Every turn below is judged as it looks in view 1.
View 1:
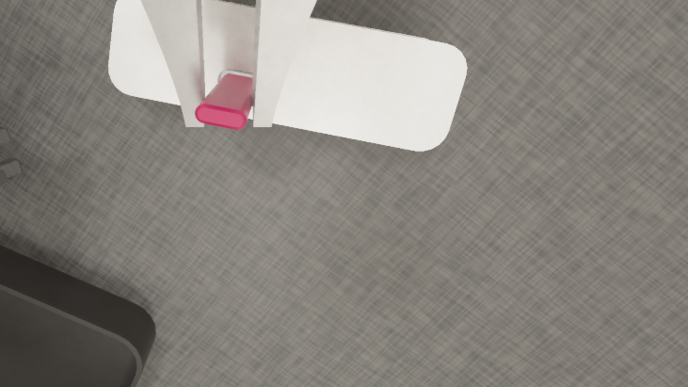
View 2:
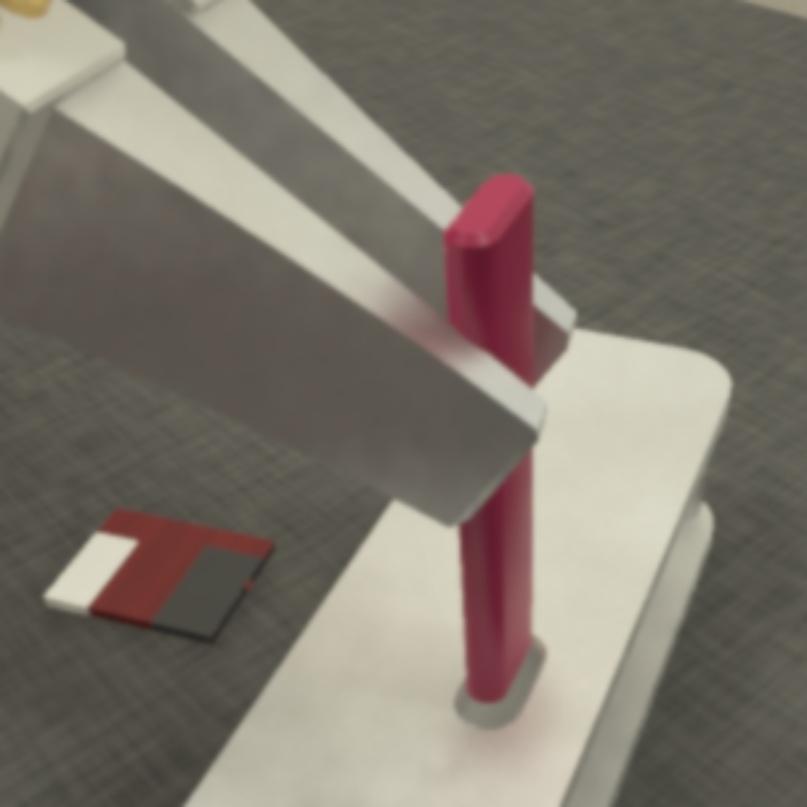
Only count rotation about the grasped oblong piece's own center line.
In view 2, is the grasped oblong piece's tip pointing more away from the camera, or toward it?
Away

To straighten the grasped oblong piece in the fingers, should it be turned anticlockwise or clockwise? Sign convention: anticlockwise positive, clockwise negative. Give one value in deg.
10

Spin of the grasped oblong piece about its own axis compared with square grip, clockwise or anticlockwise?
Clockwise
